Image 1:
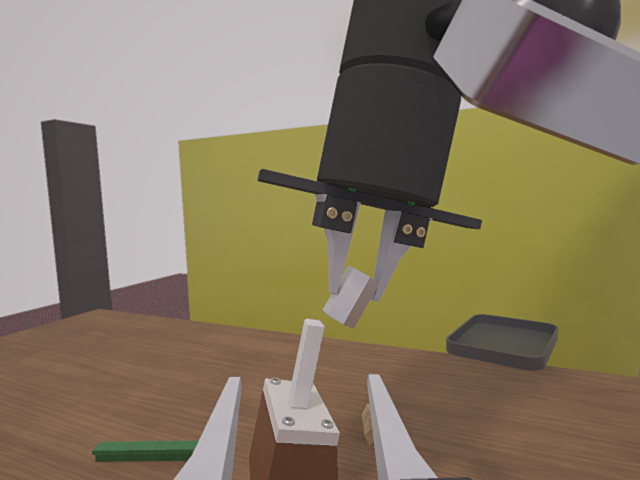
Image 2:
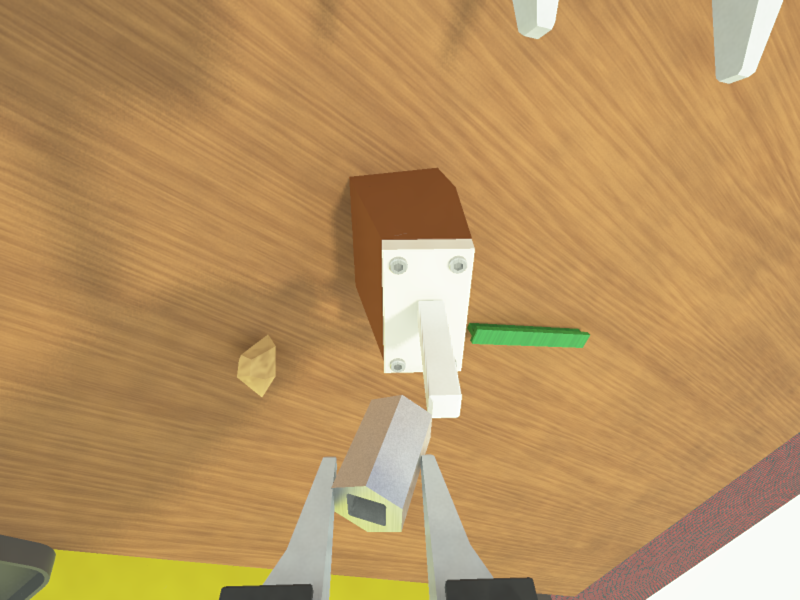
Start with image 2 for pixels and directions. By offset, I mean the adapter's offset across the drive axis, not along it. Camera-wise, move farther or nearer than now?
Farther
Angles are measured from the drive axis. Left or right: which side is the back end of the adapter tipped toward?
Left
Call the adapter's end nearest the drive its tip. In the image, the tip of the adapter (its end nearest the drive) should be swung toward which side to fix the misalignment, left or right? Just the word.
left
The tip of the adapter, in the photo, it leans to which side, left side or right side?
right
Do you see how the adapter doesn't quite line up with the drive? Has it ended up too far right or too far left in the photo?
It's ended up too far left.
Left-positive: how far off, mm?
12.7 mm
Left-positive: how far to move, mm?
-12.7 mm
